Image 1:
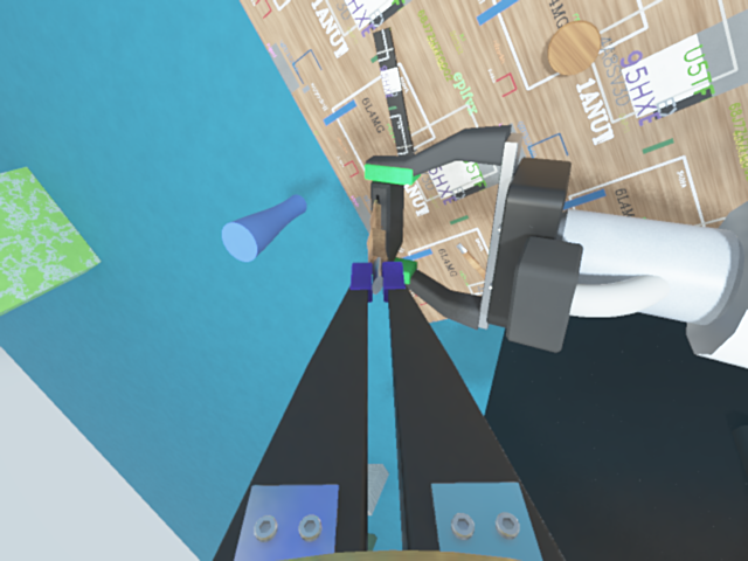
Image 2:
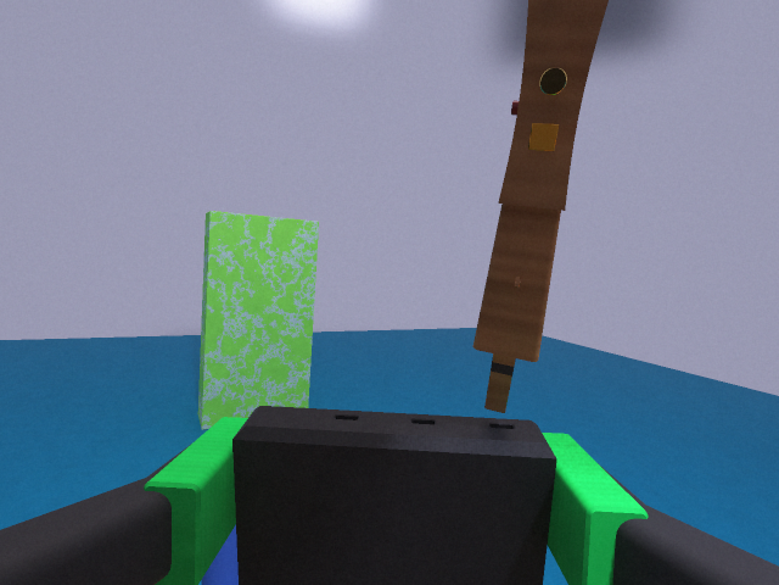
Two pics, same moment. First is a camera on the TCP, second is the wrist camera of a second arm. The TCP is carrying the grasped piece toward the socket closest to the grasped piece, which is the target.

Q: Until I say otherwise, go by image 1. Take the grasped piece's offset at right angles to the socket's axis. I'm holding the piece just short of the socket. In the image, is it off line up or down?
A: down

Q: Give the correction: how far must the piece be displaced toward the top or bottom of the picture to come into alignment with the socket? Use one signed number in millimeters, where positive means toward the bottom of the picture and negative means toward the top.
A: -1.4 mm

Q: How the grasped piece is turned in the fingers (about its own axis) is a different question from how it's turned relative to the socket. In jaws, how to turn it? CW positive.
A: -16.4°

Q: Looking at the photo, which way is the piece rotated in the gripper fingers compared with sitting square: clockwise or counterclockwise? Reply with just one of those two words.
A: clockwise

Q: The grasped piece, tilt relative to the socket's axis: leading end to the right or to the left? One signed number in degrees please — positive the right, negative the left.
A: -17.1

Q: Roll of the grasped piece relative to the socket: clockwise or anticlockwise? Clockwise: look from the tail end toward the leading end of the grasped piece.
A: Clockwise

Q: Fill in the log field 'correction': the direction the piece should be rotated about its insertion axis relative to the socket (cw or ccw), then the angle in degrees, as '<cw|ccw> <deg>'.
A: ccw 16.4
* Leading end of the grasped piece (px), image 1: [375, 202]
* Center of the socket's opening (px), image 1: [377, 198]
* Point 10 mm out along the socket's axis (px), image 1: [372, 205]
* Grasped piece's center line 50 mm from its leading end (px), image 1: [376, 248]
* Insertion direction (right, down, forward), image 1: [0.29, -0.54, 0.79]
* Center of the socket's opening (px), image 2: [501, 425]
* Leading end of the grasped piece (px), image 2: [494, 409]
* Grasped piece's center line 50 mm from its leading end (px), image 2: [546, 119]
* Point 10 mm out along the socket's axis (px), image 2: [506, 374]
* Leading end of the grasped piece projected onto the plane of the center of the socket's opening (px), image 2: [493, 423]
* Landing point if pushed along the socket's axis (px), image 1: [376, 200]

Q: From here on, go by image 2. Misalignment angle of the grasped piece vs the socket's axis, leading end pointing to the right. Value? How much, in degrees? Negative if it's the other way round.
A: -4.2

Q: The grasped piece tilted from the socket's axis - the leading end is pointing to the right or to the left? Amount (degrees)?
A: Left, 4.2°
